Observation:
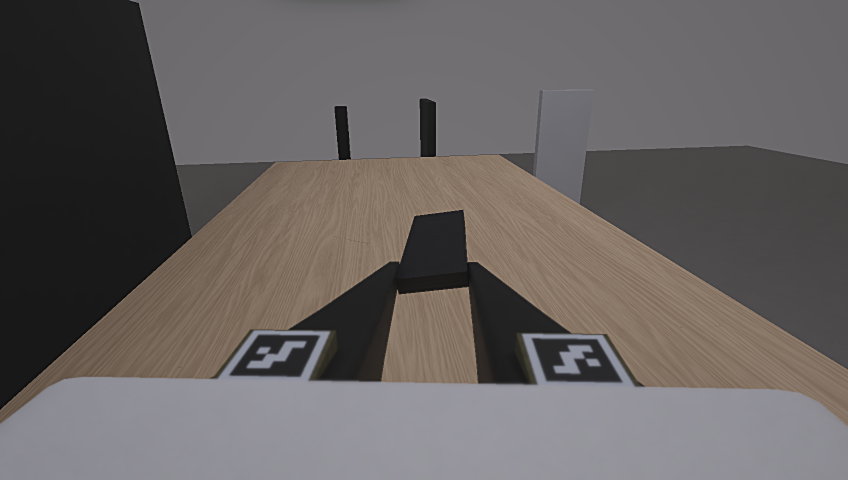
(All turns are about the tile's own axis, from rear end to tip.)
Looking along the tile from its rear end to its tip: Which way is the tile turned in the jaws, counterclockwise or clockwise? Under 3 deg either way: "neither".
Counterclockwise
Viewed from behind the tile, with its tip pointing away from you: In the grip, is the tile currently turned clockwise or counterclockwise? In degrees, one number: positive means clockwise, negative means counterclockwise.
-8.2
